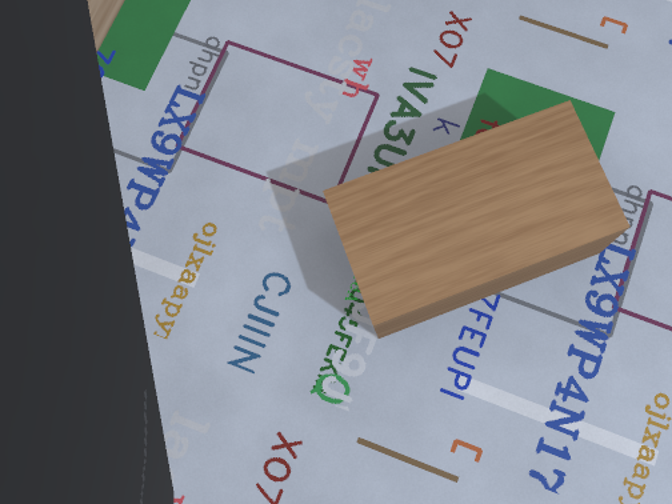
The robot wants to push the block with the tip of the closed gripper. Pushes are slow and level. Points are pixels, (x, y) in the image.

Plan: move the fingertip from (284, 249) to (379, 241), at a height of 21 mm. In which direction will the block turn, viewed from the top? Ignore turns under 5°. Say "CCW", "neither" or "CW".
neither
